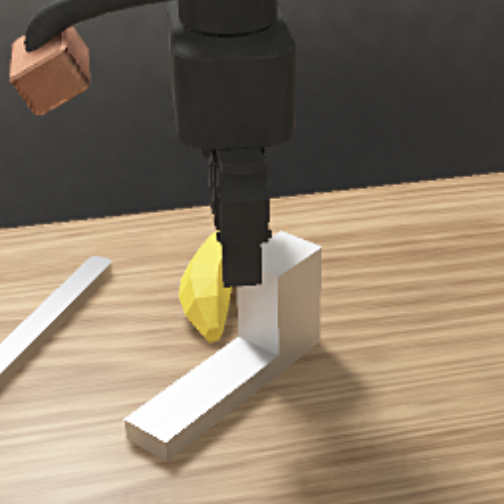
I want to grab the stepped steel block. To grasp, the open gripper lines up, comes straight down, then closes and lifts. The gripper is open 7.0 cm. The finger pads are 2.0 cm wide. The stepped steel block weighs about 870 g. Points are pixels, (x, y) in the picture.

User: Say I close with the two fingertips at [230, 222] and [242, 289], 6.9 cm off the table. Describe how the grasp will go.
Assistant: The fingers miss it, and close on air.
